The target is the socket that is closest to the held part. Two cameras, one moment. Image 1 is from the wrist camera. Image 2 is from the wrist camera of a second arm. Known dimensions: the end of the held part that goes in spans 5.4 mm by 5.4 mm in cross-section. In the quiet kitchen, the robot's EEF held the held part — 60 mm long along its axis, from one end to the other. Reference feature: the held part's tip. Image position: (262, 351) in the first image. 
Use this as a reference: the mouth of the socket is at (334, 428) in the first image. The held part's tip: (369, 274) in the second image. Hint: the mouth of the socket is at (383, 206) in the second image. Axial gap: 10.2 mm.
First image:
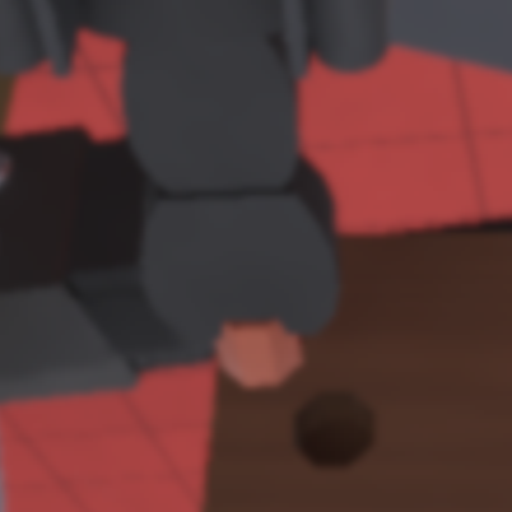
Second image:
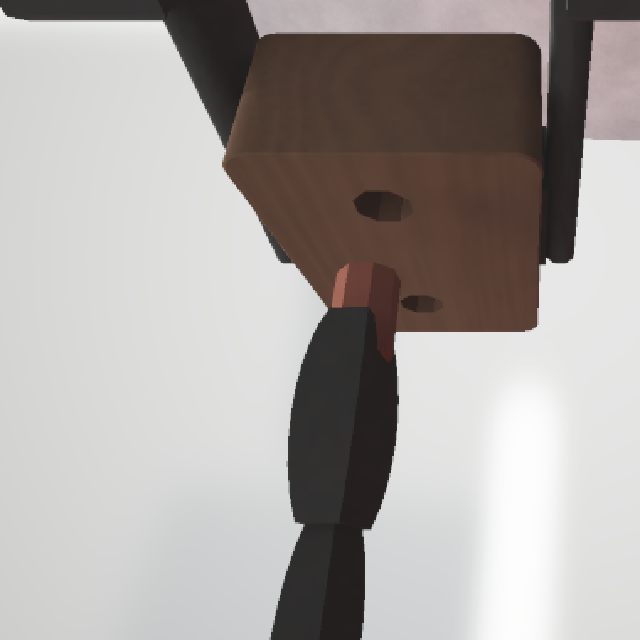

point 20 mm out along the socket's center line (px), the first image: (314, 287)
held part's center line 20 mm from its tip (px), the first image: (230, 187)
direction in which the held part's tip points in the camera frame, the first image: [-0.01, 0.63, 0.78]
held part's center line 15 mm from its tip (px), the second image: (347, 440)
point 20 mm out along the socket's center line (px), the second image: (358, 391)
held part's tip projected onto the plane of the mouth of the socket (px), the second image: (382, 184)
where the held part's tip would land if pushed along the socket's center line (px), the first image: (276, 418)

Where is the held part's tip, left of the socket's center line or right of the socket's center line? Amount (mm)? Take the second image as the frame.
0.4 mm left

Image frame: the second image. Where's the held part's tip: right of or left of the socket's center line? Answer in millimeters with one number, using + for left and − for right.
+0.4

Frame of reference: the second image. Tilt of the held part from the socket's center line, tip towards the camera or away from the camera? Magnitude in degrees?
0 degrees

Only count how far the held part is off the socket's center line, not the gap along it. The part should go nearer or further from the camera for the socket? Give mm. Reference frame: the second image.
Further, 4.3 mm.

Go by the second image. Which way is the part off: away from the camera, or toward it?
toward
